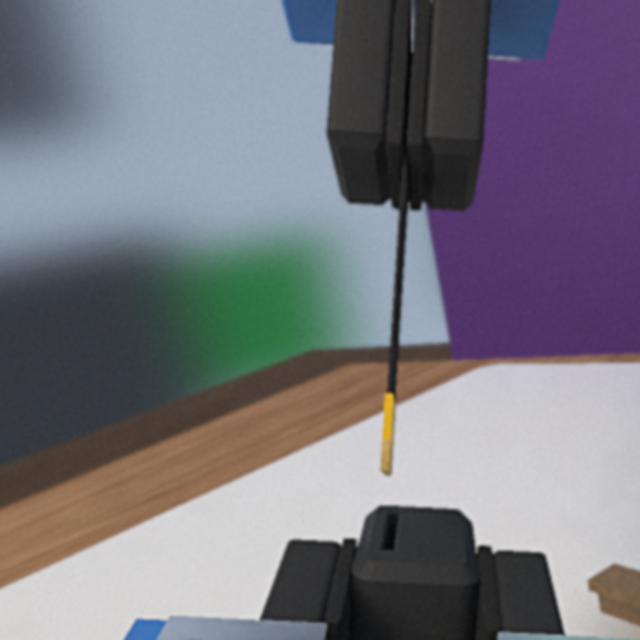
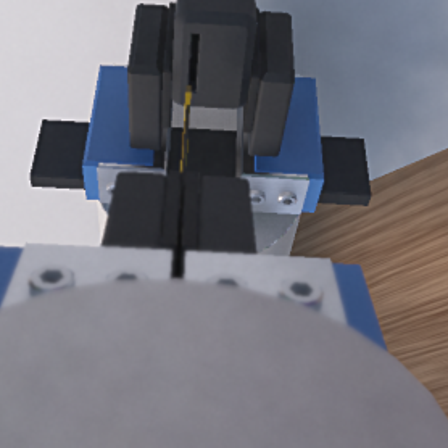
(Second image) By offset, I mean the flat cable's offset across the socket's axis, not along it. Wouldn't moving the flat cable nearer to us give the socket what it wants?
Yes
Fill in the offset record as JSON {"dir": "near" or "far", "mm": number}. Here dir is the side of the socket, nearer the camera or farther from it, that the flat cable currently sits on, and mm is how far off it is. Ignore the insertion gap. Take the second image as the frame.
{"dir": "far", "mm": 6.7}
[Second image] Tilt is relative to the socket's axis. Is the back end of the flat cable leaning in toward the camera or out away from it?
toward
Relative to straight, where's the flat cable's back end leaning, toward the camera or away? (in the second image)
It's leaning toward the camera.
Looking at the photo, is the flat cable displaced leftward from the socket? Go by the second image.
Yes
